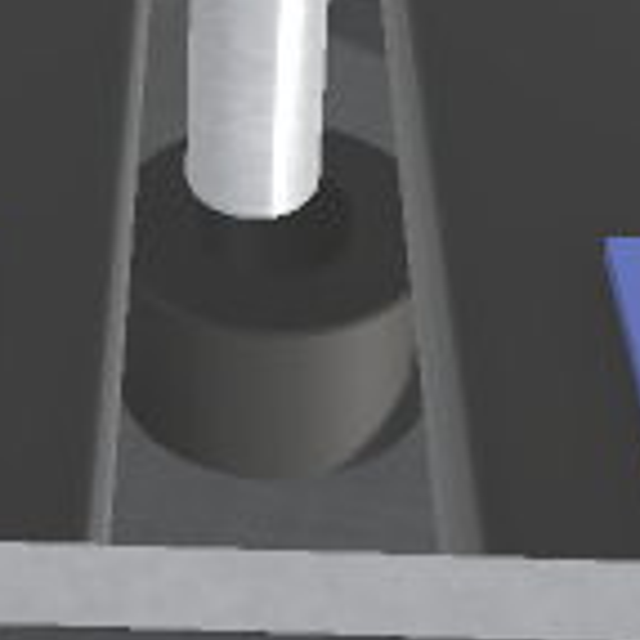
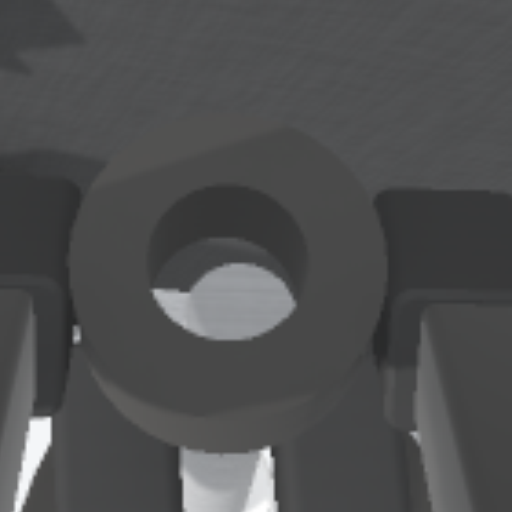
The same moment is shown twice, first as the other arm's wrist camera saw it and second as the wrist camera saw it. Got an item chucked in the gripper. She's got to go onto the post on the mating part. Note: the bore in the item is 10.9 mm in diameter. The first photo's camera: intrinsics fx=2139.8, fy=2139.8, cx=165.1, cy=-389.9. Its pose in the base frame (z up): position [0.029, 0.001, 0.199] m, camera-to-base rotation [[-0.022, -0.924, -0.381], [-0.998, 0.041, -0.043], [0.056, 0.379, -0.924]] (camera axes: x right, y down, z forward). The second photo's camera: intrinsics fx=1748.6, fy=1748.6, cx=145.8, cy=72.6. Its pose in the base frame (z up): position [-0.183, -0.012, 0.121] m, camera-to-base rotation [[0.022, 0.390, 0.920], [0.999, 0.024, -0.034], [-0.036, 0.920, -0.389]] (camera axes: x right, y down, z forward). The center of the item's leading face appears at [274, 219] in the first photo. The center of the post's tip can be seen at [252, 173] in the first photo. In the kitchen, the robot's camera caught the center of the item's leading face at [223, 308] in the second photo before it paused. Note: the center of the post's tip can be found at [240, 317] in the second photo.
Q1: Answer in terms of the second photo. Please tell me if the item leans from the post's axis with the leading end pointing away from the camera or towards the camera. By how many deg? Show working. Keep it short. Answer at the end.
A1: If it were straight, the item would be seen about 18° from end-on
It's seen about 16° from end-on
Its back end leans 18 - 16 = 2° towards the camera, so its leading end points away from the camera
=> 2 degrees away
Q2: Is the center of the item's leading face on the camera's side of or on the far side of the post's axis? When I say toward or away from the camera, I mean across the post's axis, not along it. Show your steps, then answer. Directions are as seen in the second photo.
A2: The second photo: leading end at [223, 308], post at [240, 317]
The first photo: leading end at [274, 219], post at [252, 173]
Let g be the gap along the axis, d the offset away from the second photo's camera, and s the offset to the right in the second photo
s ≈ -1.4 mm
In the second photo it looks 0.4 mm out along the axis: 0.31 g + 0.95 d + 0.02 s = 0.4
In the first photo it looks 2.8 mm out along the axis: 0.77 g - 0.62 d + 0.17 s = 2.8
Solving: g = 3.4 mm, d = -0.7 mm
=> camera's side
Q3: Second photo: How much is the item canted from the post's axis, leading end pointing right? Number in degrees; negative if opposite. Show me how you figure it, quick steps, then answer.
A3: Leading end at [223, 308]
10 mm back along its center line: [227, 267]
If it were straight, that would be at [230, 261]
The difference has a component of 2.5 px left
At about 14.84 px/mm, that's 2.5 / 14.84 = 0.2 mm
Its back end leans asin(0.2 / 10) = 1° that way, so its leading end points right
=> +1
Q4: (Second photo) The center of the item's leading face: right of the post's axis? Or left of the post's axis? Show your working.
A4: Leading end at [223, 308], post at [240, 317]
Gap along the axis ≈ 3.4 mm
Pushed straight on, it lands at [221, 322]
Its miss has a component of 18.4 px left
Scale that way ≈ 13.45 px/mm
Offset = 18.4 / 13.45 = 1.4 mm
=> left
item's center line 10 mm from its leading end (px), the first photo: [273, 341]
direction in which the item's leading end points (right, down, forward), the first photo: [-0.02, -0.92, -0.39]
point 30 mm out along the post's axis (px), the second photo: [269, 161]
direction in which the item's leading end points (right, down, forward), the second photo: [0.02, 0.40, 0.92]
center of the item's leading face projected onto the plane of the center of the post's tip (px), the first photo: [275, 177]
